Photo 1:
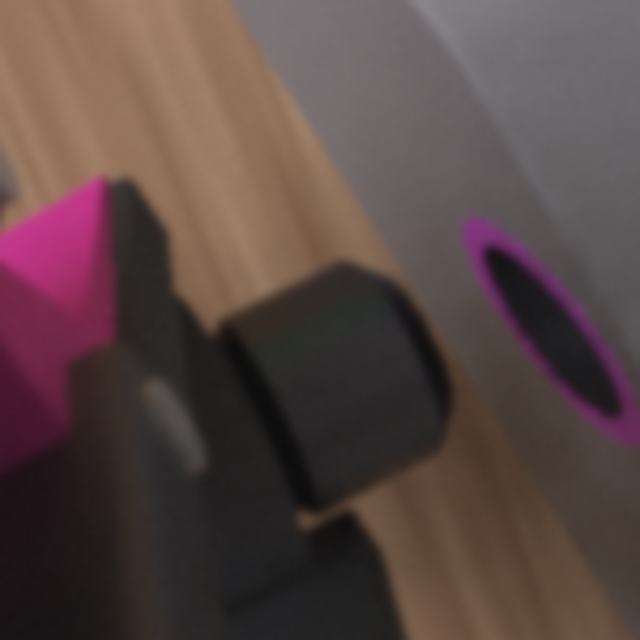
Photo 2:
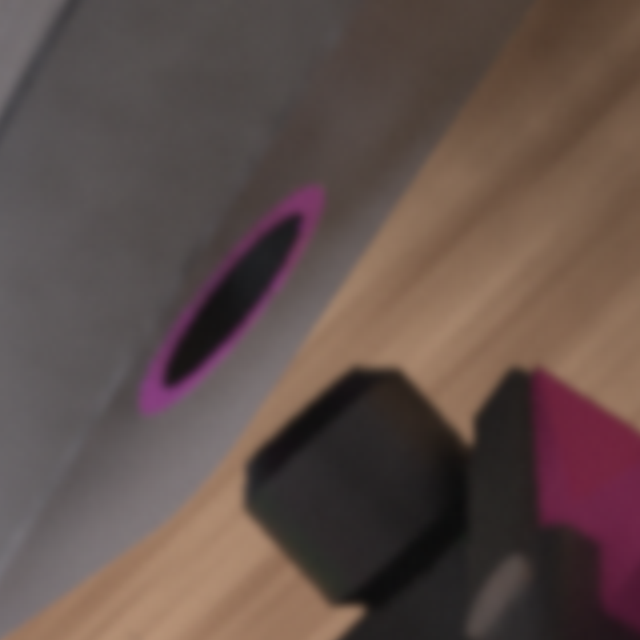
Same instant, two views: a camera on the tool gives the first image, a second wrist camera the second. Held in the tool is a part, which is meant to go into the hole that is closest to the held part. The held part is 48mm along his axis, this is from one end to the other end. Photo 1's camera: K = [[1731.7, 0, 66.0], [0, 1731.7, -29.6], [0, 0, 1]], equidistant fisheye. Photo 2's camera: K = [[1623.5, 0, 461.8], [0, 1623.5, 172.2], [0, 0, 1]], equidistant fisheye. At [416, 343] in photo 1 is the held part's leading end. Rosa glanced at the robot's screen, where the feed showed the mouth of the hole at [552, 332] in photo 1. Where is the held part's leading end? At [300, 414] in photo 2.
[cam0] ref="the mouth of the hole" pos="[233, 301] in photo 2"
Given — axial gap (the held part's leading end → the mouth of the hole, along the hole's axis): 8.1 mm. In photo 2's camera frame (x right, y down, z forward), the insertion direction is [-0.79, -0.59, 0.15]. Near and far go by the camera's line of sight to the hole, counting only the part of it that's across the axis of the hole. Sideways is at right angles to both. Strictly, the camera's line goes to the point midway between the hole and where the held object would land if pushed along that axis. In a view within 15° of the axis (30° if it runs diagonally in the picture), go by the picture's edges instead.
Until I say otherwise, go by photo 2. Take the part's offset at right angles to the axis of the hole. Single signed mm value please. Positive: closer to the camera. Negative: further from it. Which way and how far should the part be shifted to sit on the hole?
4.1
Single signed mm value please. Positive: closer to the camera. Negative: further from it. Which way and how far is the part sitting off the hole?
-4.1
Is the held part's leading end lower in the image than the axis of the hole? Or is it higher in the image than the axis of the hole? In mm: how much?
Lower, 3.4 mm
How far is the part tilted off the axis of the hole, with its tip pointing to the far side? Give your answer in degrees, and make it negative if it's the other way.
-4
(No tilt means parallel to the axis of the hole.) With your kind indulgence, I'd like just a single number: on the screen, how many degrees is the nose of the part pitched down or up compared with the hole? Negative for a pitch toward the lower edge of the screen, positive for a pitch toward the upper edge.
+10°
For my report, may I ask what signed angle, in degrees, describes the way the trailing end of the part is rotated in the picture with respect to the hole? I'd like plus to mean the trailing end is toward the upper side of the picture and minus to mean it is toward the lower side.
-10°
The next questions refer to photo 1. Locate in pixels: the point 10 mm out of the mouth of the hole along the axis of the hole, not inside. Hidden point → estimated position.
[440, 419]
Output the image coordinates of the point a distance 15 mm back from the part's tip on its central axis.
[223, 439]
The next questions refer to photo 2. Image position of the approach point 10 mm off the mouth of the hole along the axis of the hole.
[344, 388]
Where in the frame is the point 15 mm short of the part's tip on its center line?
[440, 569]
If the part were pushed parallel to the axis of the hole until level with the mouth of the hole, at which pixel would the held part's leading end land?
[213, 345]
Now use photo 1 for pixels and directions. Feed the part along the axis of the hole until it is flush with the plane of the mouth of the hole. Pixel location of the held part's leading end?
[506, 274]
